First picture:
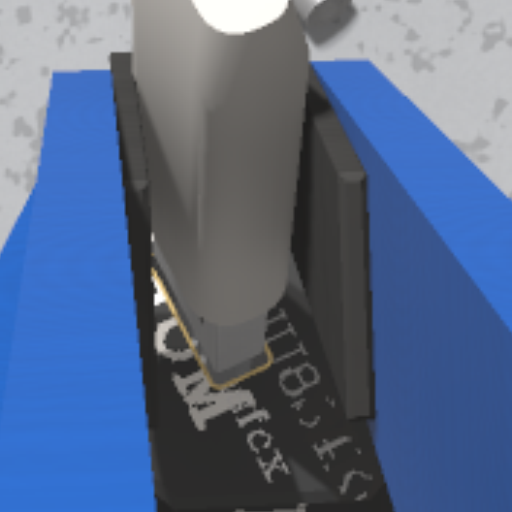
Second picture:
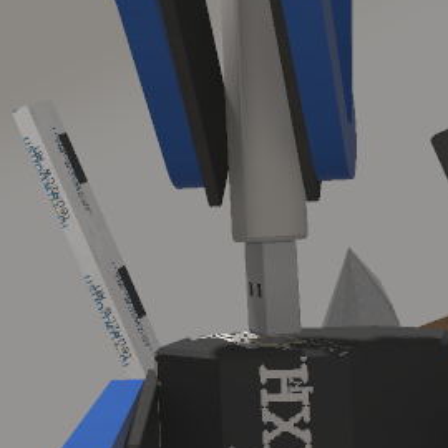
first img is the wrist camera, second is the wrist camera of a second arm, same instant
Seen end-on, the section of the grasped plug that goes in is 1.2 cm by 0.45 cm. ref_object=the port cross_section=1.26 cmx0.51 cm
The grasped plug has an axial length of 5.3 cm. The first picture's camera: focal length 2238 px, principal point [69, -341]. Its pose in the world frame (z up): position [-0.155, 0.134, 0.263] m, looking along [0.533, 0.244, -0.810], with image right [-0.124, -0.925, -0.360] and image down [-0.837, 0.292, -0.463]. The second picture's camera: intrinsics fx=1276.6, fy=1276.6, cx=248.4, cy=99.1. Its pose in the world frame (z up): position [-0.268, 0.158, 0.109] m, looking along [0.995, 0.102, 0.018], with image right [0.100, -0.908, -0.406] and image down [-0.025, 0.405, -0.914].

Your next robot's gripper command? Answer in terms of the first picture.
It's lined up and straight, so guide it straight in.
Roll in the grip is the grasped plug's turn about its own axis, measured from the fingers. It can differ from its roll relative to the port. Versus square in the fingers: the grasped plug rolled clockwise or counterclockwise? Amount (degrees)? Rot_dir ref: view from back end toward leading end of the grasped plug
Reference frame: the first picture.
23° counterclockwise
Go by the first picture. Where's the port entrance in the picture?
[208, 308]
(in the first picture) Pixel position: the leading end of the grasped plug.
[207, 300]
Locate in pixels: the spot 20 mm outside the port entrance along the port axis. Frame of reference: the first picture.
[213, 200]
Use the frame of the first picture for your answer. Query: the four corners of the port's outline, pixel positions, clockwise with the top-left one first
[147, 256], [201, 232], [271, 361], [215, 388]
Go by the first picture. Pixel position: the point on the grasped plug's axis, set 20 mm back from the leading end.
[211, 191]
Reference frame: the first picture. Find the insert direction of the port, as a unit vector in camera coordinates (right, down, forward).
[0.03, 0.64, 0.77]
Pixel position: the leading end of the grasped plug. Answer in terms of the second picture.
[274, 332]
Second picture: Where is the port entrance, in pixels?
[275, 340]
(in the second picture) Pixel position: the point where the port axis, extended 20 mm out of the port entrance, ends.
[267, 187]
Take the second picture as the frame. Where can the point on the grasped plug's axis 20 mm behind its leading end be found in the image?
[266, 180]
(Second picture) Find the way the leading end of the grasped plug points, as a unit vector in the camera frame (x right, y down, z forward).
[0.05, 0.99, -0.11]
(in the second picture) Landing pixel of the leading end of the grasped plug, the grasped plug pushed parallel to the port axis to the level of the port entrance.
[274, 340]
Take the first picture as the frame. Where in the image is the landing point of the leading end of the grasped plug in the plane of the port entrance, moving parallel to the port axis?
[207, 305]
